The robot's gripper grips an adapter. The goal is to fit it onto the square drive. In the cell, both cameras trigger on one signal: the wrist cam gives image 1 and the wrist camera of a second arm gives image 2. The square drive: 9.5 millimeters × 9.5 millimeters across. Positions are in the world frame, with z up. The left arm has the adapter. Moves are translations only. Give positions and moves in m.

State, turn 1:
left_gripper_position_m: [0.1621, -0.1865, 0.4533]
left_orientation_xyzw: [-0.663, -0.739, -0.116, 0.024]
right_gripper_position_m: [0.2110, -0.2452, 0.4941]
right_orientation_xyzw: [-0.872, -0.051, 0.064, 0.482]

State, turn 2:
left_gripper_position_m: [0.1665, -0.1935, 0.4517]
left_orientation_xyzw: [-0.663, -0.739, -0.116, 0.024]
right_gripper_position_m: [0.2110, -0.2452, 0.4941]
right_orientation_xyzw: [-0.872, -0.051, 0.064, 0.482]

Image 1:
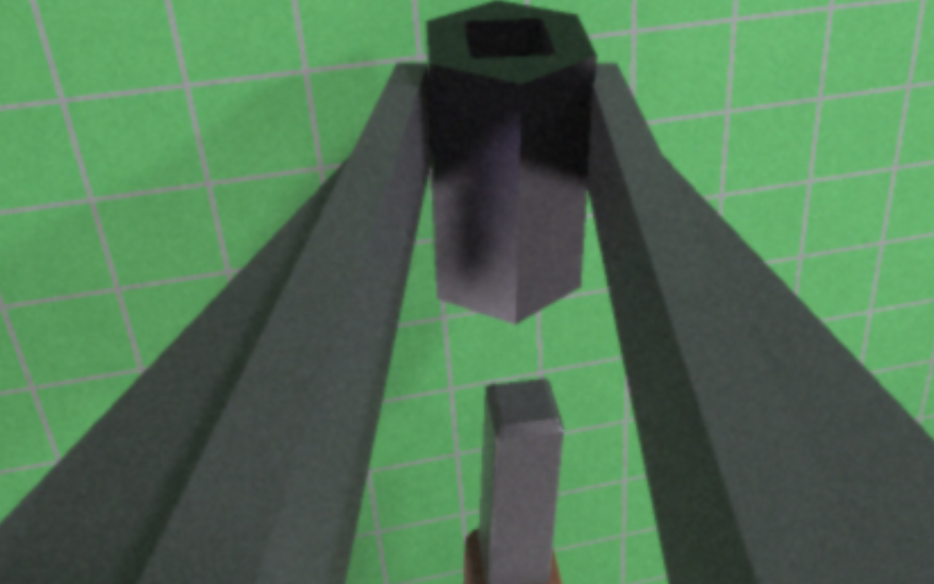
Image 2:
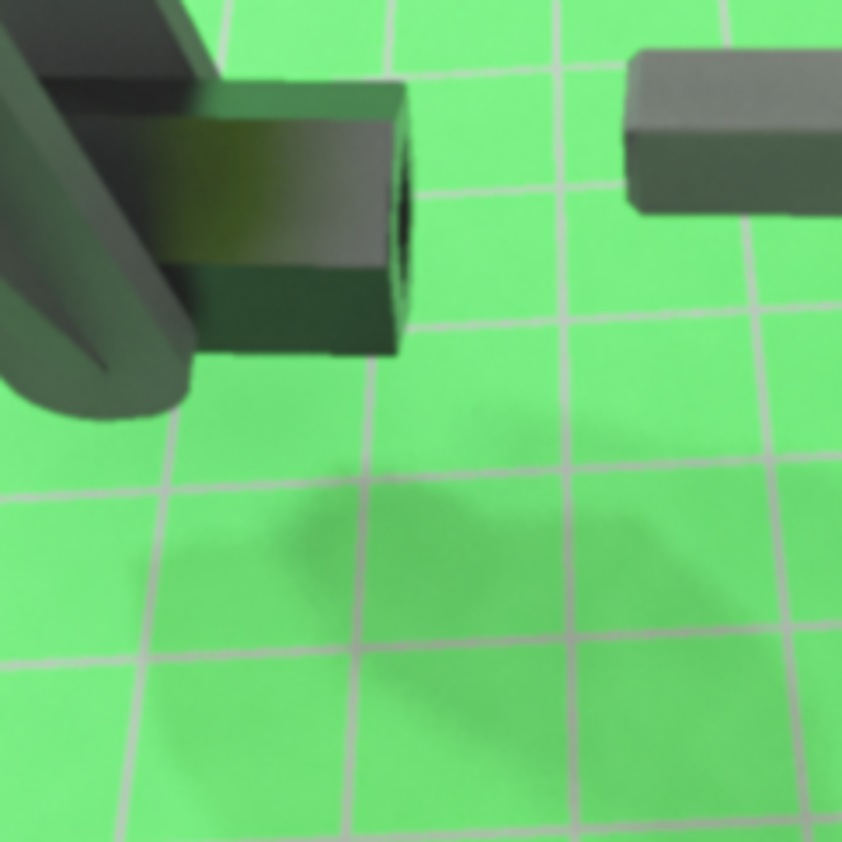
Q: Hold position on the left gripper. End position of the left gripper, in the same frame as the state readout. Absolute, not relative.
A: [0.1665, -0.1935, 0.4517]
